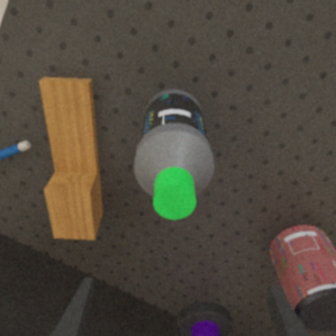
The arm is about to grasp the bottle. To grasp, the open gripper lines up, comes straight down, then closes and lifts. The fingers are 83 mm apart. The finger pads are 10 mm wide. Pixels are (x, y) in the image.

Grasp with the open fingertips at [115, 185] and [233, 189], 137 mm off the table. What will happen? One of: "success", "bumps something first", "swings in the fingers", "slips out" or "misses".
success
